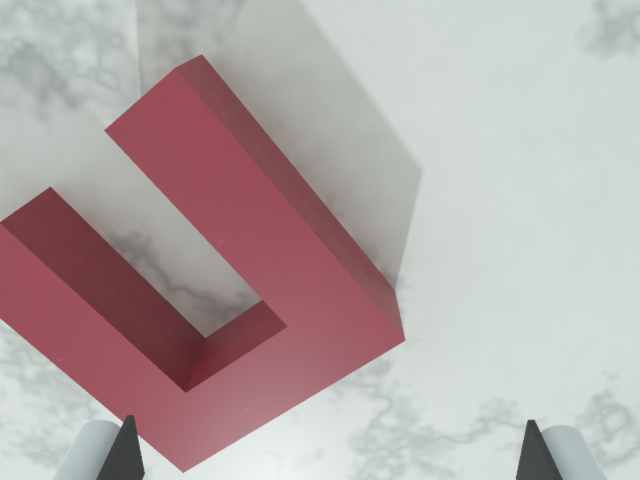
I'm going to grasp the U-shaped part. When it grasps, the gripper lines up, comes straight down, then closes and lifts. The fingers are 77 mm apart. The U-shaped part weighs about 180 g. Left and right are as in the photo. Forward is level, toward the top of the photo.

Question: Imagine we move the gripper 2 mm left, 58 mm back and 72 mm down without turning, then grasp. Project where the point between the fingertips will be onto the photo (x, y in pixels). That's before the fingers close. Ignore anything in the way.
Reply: (322, 413)

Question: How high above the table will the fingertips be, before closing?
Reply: 17 mm

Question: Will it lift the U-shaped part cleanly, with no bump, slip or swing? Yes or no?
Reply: No
